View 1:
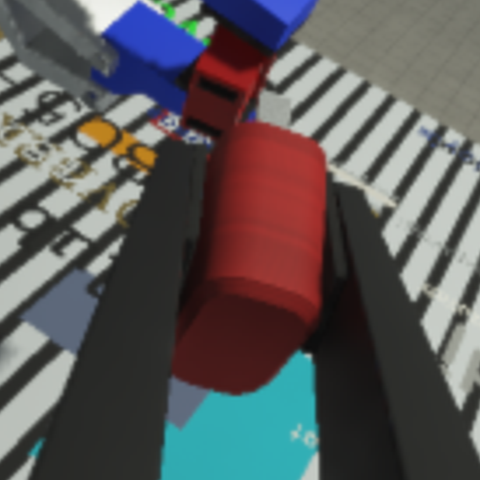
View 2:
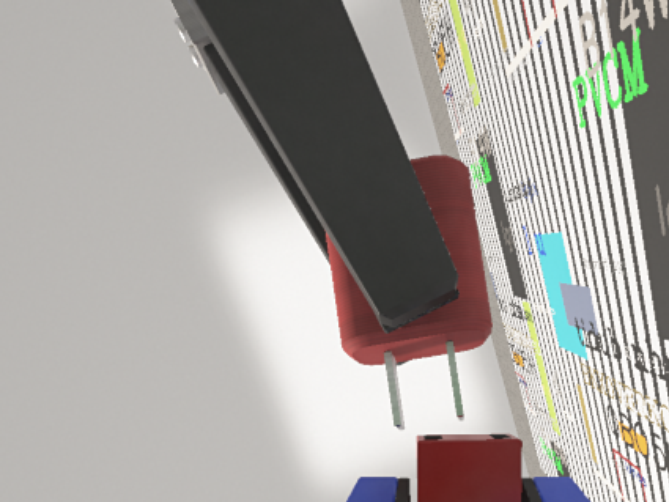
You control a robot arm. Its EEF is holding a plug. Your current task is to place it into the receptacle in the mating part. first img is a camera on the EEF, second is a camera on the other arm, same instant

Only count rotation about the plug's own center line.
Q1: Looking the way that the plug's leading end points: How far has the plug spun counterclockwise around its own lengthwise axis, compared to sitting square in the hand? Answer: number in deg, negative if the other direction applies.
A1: -6
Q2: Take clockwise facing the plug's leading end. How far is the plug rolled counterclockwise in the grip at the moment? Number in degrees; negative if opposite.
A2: 6
